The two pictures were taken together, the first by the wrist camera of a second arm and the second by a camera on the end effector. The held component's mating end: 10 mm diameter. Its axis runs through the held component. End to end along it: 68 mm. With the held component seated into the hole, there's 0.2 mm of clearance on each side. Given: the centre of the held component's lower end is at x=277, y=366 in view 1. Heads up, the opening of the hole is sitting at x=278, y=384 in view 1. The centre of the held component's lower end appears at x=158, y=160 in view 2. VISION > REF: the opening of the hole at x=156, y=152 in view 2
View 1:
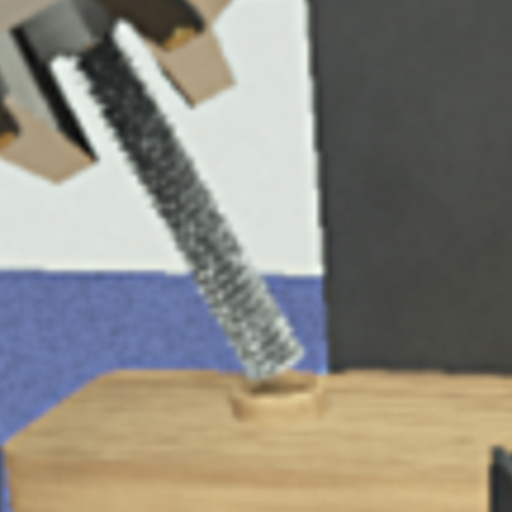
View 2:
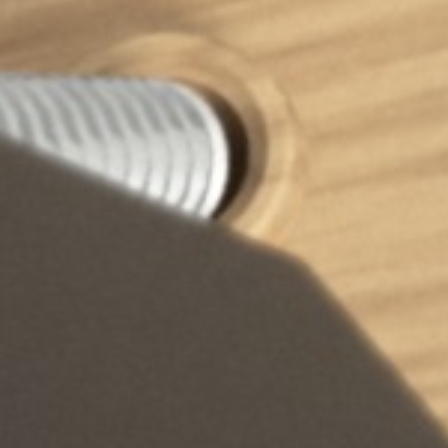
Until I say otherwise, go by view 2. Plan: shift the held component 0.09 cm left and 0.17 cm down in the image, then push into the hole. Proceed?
No. That move goes the wrong way. Tilt the held component's upper end 22° right and 10° up in the image, pivoting on its tip. Move the held component 0.09 cm left and 0.17 cm up in the image. Then slide it straight in.
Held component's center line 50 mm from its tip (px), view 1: x=117, y=89
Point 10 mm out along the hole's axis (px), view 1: x=274, y=324
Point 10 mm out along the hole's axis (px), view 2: x=110, y=106
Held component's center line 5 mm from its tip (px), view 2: x=105, y=160
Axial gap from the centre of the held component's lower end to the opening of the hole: 0.36 cm
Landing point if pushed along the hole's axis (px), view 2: x=174, y=175
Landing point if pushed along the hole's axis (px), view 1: x=279, y=387
